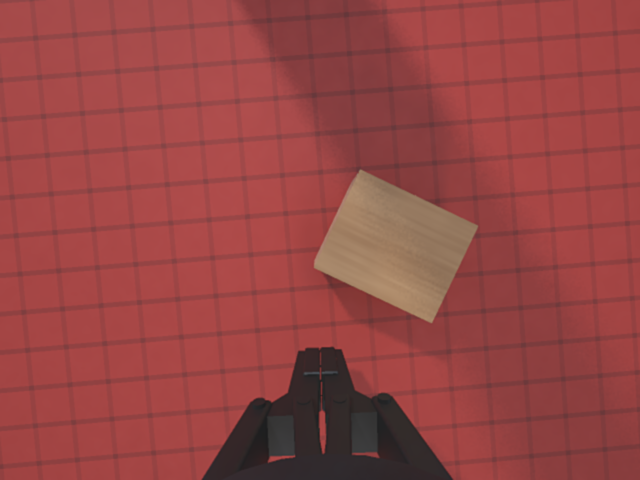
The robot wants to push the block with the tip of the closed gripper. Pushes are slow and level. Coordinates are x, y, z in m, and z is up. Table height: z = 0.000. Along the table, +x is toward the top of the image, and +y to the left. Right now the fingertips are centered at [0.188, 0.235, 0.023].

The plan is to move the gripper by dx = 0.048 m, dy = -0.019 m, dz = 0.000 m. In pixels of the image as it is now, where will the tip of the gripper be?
[359, 264]

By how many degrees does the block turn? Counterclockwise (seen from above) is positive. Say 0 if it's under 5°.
-7

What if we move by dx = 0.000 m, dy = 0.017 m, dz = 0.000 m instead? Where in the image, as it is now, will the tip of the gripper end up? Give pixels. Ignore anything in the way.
[284, 364]
